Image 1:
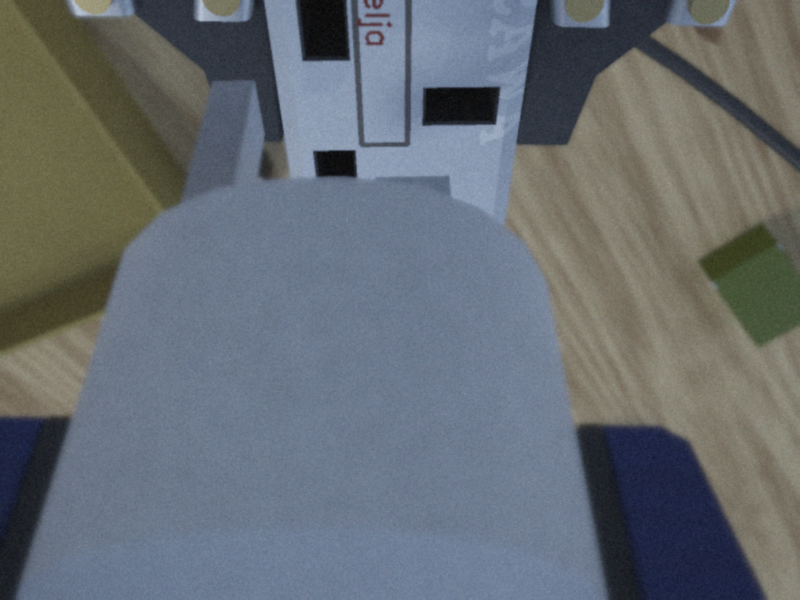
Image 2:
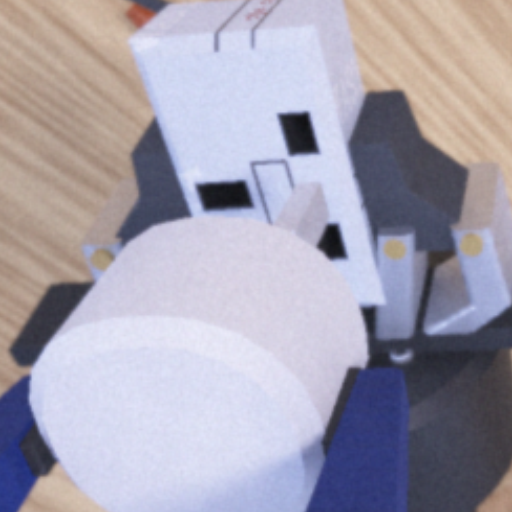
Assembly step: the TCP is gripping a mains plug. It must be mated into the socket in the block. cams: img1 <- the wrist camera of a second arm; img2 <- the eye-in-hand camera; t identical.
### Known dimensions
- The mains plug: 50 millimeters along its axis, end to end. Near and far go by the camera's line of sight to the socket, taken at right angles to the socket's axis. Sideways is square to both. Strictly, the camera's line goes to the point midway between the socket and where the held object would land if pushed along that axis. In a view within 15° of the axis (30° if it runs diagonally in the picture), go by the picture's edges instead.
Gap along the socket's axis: 20 mm
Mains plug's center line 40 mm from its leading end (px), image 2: [200, 403]
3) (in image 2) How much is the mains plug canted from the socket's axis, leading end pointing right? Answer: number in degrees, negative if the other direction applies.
0
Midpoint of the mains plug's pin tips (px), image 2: [277, 260]
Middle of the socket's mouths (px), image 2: [264, 193]
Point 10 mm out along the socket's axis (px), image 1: [404, 156]
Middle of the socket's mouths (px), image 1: [403, 107]
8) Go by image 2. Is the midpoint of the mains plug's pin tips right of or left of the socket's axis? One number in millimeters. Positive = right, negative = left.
7
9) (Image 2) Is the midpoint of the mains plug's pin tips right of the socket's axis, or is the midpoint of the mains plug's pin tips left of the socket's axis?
Right
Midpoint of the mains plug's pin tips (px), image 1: [343, 188]
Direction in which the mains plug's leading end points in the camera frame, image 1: [-0.02, -0.76, 0.65]
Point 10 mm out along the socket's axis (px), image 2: [248, 218]
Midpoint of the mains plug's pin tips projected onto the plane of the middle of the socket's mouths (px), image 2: [305, 207]
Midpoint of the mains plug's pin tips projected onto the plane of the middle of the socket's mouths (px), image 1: [349, 85]
